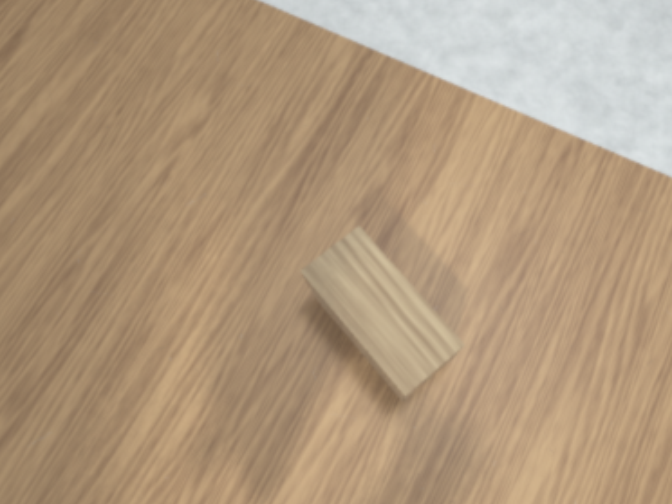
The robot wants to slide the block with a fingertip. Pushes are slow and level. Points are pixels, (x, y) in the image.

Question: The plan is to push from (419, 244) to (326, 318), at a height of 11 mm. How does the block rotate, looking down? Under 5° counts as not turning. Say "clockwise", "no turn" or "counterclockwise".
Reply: counterclockwise
